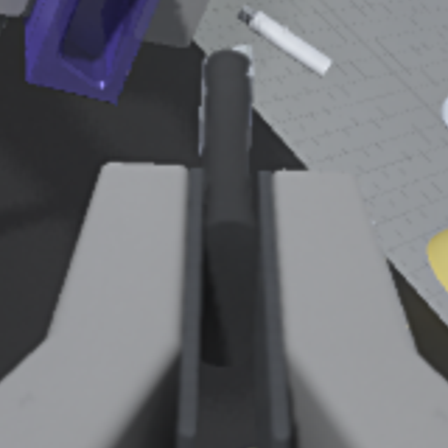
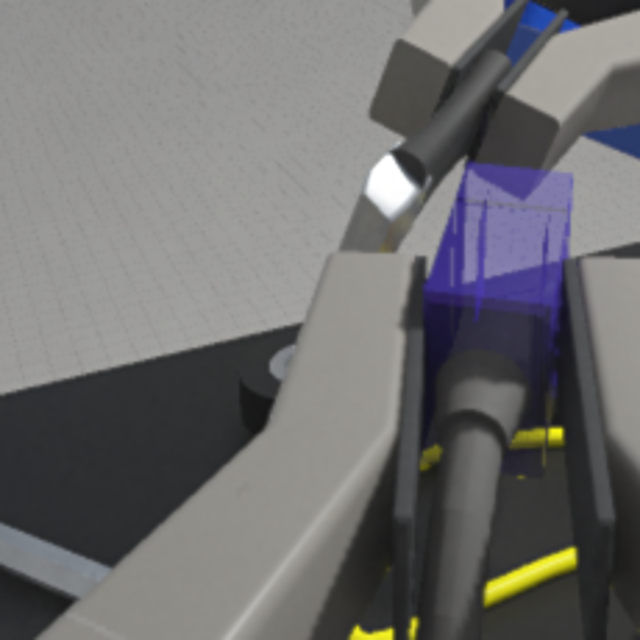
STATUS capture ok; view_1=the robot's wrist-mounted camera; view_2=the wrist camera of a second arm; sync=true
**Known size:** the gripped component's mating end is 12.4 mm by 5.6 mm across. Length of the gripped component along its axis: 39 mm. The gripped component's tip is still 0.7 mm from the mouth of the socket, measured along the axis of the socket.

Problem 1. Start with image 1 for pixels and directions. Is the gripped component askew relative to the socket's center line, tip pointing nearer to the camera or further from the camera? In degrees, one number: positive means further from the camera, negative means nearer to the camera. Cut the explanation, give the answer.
5
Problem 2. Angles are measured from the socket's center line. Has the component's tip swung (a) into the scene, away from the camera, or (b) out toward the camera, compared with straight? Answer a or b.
a
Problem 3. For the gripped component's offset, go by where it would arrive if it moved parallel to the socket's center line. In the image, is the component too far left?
No
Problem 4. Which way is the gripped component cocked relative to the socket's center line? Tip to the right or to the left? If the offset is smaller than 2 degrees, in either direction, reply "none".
right
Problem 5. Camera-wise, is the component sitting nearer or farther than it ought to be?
farther
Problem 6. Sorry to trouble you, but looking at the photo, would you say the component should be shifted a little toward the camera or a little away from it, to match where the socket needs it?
toward
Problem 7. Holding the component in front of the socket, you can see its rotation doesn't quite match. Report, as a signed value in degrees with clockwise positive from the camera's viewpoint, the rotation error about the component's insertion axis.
-19 degrees
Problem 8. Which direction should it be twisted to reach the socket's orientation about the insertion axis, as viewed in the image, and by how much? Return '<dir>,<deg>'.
clockwise,19
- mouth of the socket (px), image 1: [98, 30]
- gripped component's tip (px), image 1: [225, 81]
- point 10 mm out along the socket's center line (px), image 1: [106, 76]
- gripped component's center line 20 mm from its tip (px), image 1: [226, 176]
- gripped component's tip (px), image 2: [364, 235]
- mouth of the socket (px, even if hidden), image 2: [517, 241]
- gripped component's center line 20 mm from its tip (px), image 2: [432, 156]
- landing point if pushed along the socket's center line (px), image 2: [363, 238]
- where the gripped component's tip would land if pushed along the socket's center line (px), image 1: [224, 78]
